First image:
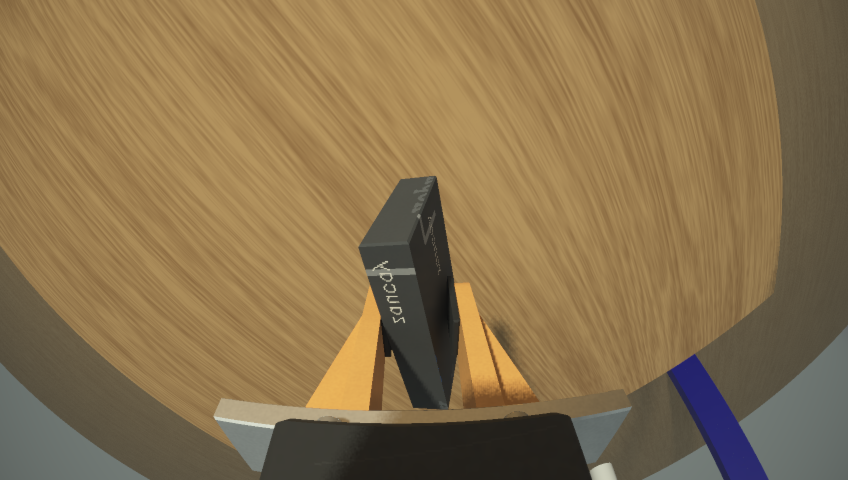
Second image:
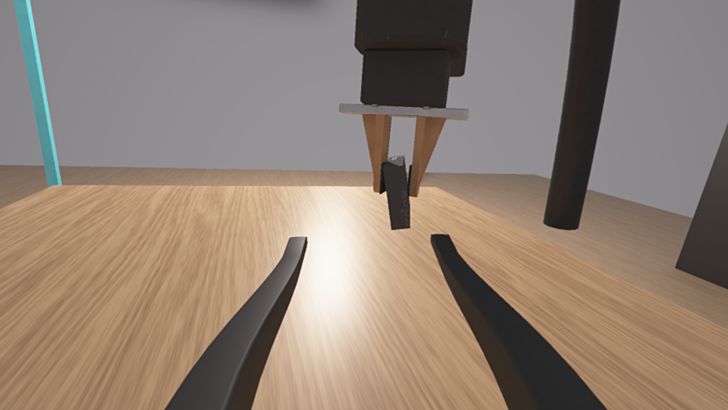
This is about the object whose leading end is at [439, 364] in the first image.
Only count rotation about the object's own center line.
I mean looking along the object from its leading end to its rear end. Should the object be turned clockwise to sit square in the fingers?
yes

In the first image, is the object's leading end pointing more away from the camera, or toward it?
away

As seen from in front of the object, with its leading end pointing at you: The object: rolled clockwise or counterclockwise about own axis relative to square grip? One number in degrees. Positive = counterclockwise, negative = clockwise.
12
